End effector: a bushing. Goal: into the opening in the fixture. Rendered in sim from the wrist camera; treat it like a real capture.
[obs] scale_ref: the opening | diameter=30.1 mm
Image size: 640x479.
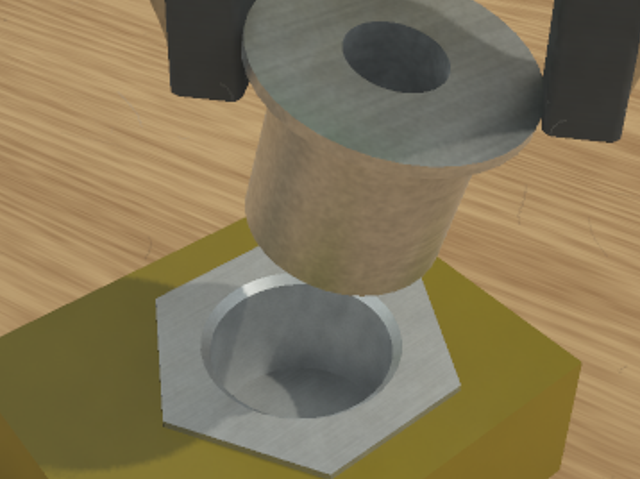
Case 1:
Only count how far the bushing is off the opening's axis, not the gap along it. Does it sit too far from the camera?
No.

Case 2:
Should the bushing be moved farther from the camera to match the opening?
Yes

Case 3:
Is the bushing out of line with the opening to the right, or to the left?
right

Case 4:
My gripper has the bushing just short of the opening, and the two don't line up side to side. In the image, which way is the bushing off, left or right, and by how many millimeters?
Right, 6.2 mm

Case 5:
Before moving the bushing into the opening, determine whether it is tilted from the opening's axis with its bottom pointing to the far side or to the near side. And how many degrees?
far side, 8.0°

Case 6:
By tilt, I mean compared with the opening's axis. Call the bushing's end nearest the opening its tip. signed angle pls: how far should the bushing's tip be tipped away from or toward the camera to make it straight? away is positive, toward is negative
-8.0°

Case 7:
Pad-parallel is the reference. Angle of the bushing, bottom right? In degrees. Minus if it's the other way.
-12.2

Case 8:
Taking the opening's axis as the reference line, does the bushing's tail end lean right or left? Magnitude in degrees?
right, 11.1°
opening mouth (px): (301, 340)
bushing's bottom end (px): (344, 215)
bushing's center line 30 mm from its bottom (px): (395, 60)
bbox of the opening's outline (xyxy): [209, 278, 392, 411]
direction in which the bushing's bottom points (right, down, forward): [-0.20, 0.74, 0.64]
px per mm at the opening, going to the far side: 4.4
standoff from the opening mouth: 28.3 mm
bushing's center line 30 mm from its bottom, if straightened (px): (350, 38)
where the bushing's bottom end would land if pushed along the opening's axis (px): (339, 352)
